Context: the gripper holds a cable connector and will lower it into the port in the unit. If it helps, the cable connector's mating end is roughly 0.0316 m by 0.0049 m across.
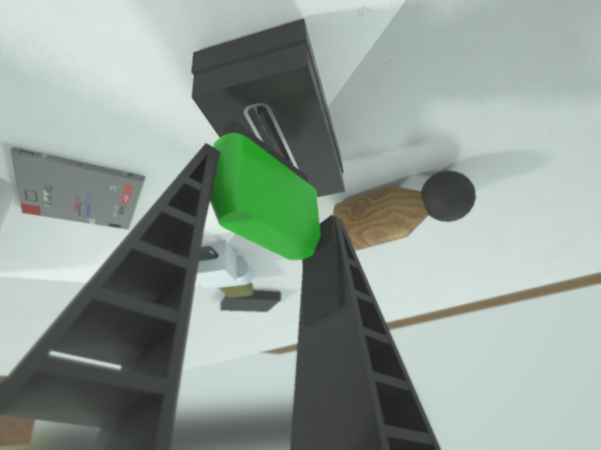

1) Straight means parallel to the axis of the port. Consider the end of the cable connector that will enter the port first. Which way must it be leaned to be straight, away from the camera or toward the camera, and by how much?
Toward the camera, 3°
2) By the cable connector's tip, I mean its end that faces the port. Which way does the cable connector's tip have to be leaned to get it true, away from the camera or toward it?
Toward
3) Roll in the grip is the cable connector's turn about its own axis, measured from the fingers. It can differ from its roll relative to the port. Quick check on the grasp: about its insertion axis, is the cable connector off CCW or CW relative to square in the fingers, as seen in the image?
CW
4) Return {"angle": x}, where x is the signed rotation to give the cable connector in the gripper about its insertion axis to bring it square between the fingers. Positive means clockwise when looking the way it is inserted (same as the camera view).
{"angle": -12}
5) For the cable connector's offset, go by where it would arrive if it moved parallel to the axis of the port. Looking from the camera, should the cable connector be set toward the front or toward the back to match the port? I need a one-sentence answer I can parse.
It should be set toward the back.
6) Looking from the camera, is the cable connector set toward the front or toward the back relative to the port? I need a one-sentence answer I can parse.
It is set toward the front.
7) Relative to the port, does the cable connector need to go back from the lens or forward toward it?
Back from the lens, 4.7 mm.
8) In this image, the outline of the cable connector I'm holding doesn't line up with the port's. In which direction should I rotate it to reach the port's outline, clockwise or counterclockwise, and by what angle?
Clockwise, 23°.
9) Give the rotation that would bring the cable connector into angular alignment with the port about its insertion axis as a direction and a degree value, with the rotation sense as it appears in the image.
clockwise 23 deg
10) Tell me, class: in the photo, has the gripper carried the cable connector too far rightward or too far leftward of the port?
It has carried it too far leftward.
